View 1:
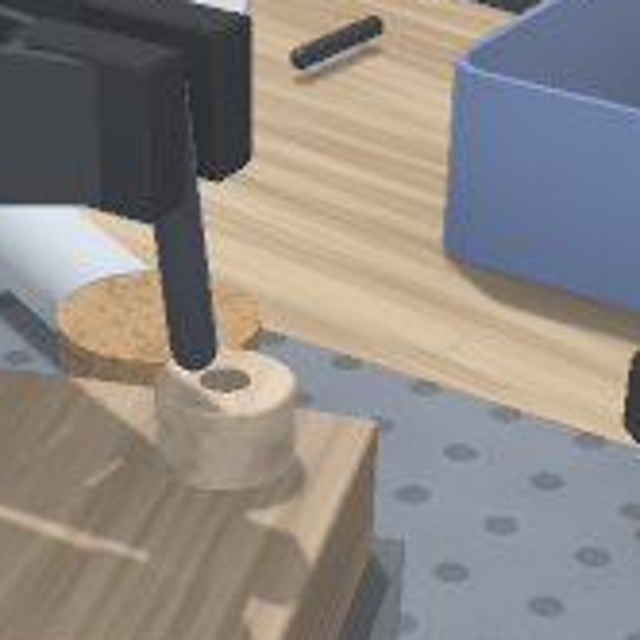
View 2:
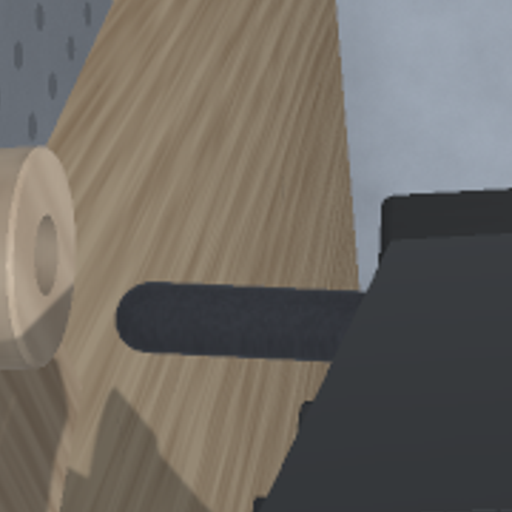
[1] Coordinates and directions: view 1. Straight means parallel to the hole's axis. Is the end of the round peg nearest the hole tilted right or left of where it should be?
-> right

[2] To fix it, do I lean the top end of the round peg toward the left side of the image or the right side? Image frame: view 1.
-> Right side

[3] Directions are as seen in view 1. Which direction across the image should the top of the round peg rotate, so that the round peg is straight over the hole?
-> Right

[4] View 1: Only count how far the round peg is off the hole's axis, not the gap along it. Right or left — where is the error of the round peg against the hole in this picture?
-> Left

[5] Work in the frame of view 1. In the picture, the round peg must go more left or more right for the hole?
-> More right

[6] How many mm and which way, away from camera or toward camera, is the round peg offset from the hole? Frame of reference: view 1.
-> 5.9 mm toward the camera.

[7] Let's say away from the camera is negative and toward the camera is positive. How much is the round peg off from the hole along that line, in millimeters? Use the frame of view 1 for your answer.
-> +5.9 mm

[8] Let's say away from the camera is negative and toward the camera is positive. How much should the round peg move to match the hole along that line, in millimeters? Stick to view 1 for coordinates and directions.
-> -5.9 mm
